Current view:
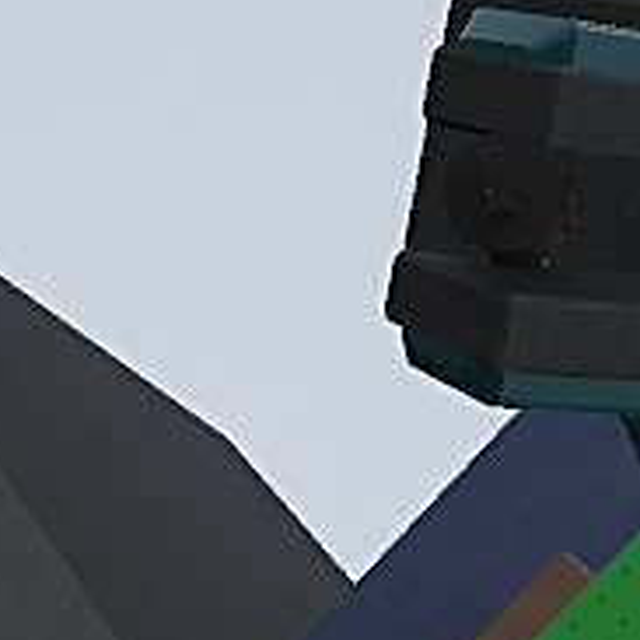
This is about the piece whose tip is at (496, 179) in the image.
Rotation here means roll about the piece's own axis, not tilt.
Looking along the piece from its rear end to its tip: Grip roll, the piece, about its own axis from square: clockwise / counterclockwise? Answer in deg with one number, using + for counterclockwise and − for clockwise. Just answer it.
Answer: -17.9
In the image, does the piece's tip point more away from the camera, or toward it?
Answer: toward
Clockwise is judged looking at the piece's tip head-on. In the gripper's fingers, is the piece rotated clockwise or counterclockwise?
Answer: counterclockwise
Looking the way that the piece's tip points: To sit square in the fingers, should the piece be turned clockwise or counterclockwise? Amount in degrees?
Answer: counterclockwise, 17.9 degrees
